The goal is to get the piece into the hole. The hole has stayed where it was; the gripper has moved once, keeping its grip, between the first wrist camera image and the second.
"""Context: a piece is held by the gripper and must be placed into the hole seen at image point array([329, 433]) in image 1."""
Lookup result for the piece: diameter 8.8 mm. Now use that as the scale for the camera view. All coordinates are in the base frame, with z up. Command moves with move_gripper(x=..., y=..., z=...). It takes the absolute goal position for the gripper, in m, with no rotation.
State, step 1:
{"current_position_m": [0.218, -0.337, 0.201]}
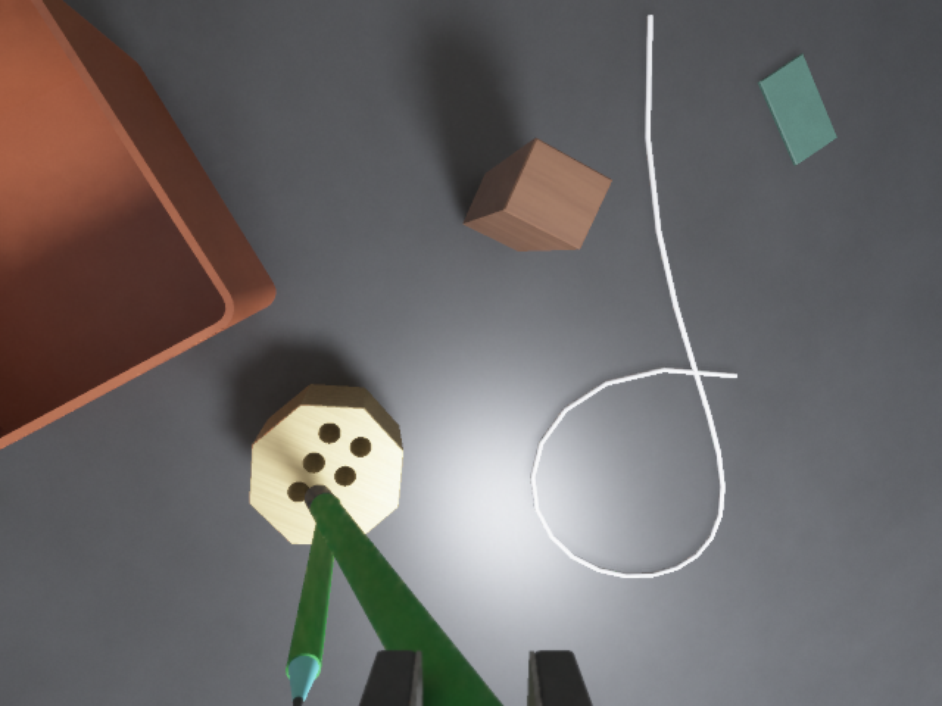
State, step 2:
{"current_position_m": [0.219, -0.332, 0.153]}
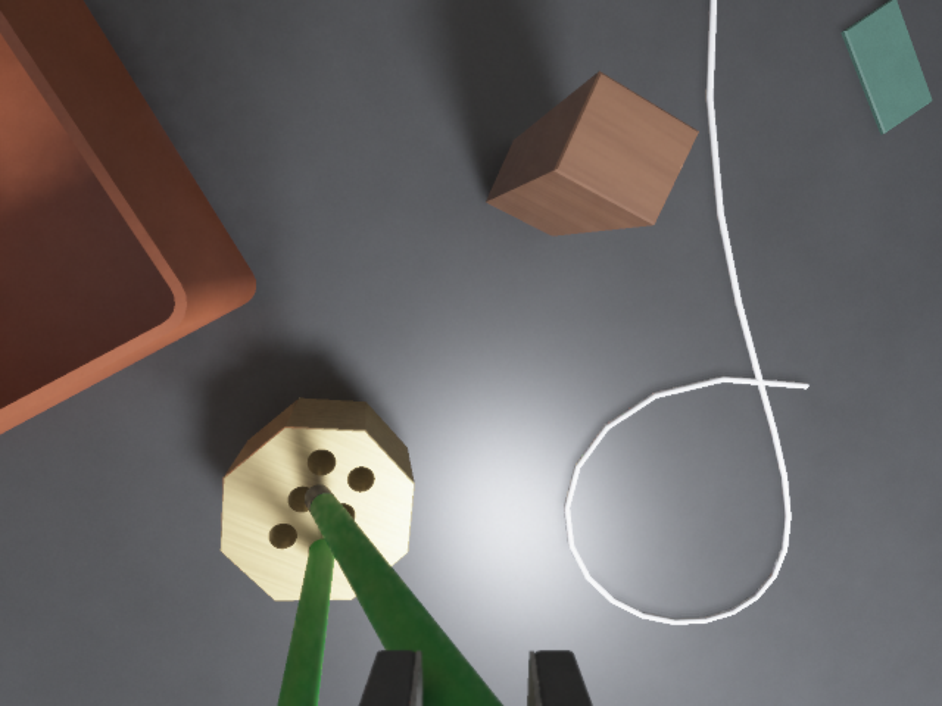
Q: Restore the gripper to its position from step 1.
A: move_gripper(x=0.218, y=-0.337, z=0.201)
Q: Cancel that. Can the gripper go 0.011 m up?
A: move_gripper(x=0.219, y=-0.332, z=0.164)
